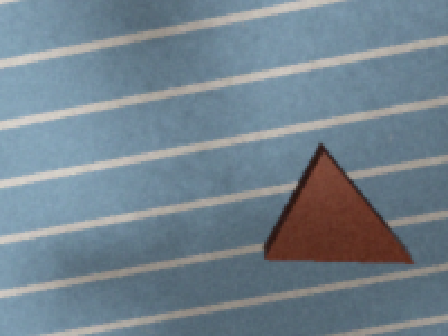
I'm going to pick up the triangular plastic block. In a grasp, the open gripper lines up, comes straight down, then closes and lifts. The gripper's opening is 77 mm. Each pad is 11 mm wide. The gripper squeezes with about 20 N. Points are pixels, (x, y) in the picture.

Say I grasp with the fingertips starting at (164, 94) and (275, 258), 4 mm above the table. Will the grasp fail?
Yes.
